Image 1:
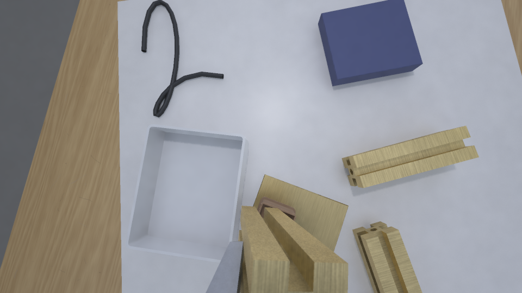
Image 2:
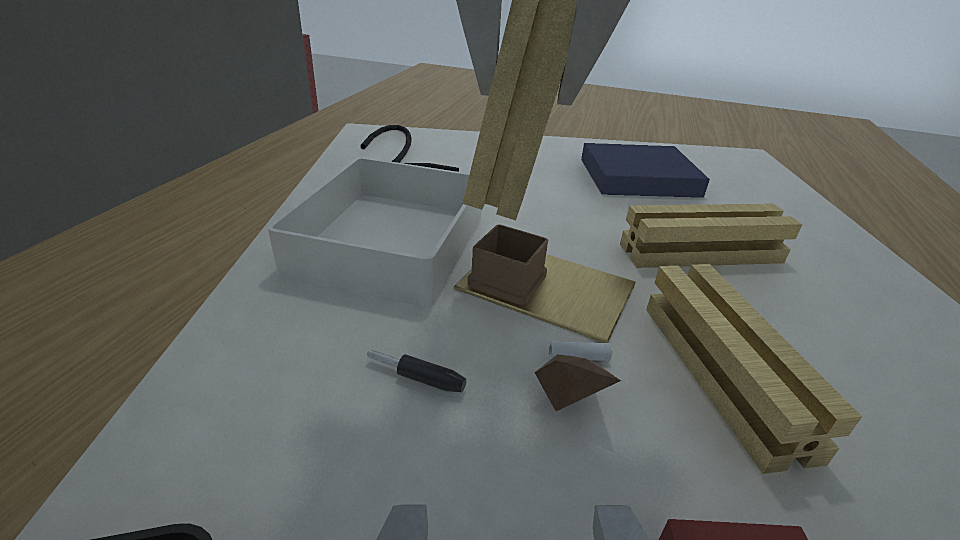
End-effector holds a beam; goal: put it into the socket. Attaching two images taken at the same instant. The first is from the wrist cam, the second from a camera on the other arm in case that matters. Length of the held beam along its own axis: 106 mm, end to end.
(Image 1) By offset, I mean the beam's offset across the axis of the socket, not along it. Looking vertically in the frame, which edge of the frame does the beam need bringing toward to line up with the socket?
The bottom edge
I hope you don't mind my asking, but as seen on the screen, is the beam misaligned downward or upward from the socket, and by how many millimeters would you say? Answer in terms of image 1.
Upward, 5.8 mm
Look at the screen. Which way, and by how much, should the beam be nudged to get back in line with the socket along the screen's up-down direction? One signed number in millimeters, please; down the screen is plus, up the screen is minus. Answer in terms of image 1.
+5.8 mm
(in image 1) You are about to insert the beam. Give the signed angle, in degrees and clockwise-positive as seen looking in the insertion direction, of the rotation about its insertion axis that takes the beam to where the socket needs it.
+15°
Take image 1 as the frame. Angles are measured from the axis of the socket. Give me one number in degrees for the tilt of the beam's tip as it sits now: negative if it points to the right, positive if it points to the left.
+10°
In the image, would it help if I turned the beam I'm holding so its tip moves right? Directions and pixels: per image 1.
Yes
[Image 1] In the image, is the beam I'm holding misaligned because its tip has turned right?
No
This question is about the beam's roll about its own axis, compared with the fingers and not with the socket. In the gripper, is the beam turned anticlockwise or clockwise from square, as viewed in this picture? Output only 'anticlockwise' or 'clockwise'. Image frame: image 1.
clockwise
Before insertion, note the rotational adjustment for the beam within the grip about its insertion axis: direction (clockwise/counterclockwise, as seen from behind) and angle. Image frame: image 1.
Counterclockwise, 5°
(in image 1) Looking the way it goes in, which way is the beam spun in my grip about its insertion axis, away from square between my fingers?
Clockwise
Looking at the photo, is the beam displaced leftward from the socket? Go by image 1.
Yes
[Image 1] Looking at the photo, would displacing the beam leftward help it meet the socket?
No
